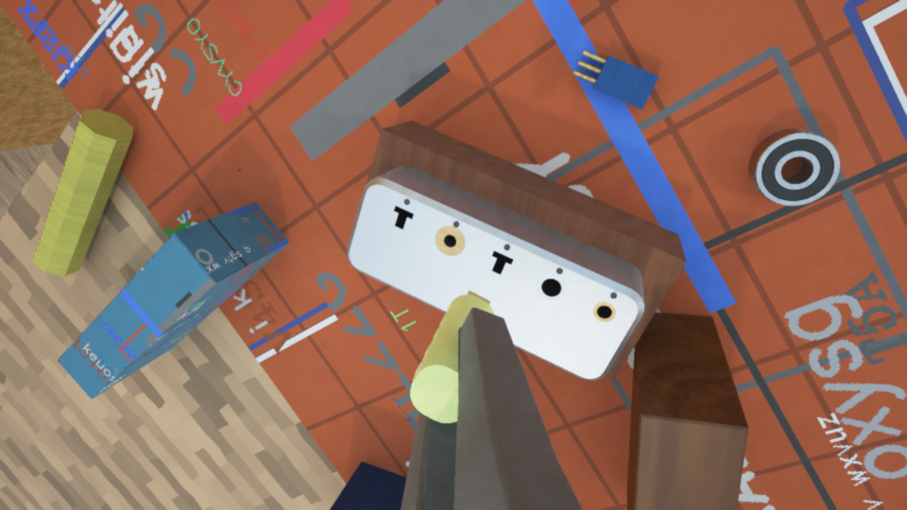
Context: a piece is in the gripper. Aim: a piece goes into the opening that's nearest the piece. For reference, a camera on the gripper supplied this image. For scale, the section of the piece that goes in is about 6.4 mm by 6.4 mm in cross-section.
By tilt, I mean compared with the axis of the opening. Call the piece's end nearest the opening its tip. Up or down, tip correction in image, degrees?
Up 6°
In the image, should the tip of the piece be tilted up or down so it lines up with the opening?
up
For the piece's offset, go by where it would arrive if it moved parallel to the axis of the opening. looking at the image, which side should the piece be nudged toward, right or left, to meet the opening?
right
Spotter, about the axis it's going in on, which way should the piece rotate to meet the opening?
Counterclockwise
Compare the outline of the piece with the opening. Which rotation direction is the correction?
Counterclockwise
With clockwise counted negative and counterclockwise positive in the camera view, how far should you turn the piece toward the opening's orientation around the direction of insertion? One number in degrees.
+5°
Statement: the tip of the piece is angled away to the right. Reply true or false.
false
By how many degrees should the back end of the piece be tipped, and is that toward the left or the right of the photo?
8°, toward the left.
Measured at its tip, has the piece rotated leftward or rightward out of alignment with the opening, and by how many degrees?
Leftward, 8°
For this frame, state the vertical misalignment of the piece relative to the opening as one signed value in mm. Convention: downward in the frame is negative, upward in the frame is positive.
-1.9 mm
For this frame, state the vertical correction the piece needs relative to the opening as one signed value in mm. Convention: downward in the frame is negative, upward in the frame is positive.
+1.9 mm
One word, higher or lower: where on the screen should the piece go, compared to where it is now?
higher
